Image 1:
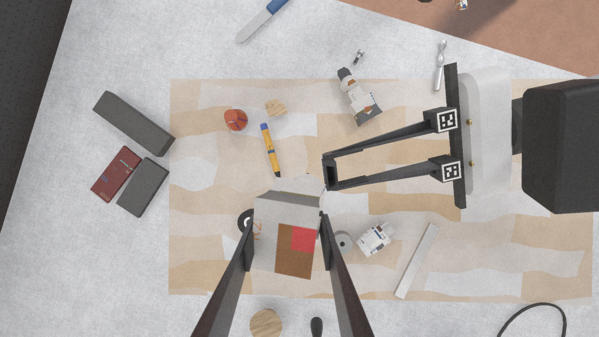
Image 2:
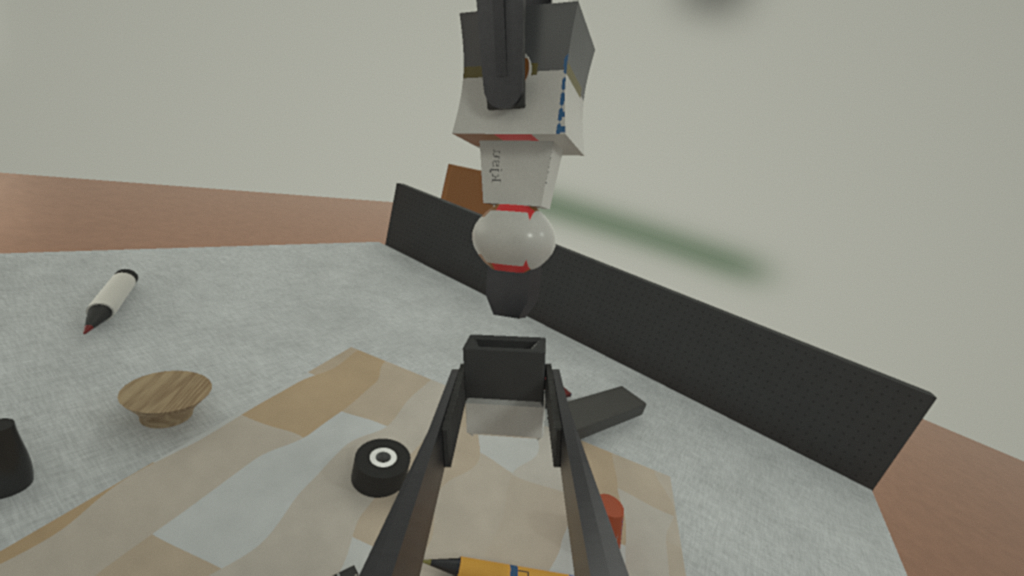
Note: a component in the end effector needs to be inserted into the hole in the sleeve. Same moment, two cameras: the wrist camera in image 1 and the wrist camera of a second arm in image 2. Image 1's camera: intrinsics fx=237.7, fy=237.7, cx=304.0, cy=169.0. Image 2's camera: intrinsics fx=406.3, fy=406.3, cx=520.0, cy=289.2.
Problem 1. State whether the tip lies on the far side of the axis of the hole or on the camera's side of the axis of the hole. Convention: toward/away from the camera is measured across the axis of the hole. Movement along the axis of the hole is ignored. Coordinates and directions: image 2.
Far side
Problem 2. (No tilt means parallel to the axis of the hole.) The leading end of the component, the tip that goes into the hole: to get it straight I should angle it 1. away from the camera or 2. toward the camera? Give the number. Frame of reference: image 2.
1
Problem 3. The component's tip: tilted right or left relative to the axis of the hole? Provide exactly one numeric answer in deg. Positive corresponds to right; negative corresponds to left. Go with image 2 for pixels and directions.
-5
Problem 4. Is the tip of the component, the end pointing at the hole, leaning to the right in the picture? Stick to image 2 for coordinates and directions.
No
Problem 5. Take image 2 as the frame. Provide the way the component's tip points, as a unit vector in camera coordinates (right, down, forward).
[-0.09, 0.99, 0.13]
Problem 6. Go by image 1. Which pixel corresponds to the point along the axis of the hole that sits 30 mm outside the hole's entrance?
(337, 189)
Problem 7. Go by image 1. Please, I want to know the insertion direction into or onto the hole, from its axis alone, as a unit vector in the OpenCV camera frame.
[-0.03, -0.27, 0.96]
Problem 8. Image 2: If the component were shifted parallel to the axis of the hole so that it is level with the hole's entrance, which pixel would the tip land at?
(507, 320)
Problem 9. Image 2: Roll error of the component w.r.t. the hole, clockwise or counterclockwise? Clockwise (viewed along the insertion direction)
Clockwise
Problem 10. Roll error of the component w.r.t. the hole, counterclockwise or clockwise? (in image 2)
Clockwise
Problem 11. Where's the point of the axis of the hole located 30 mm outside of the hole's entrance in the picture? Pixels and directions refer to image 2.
(504, 244)
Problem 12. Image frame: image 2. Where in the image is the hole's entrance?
(505, 342)
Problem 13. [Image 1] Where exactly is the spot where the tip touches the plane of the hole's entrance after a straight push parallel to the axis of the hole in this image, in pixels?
(310, 181)
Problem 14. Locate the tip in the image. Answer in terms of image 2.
(507, 316)
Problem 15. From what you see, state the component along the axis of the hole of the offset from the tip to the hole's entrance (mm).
1.5
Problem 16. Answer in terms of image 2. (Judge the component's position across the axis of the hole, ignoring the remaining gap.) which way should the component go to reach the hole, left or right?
left
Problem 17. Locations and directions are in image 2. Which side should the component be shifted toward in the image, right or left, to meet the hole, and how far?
Left, 0.8 mm
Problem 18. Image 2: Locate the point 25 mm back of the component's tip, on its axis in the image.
(513, 243)
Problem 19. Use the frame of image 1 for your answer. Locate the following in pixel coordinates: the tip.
(310, 182)
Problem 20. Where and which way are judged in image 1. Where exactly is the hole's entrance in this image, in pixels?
(331, 176)
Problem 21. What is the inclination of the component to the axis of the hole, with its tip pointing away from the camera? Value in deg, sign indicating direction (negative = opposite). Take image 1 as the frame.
6
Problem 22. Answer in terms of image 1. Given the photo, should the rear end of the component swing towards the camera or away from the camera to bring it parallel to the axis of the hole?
Away
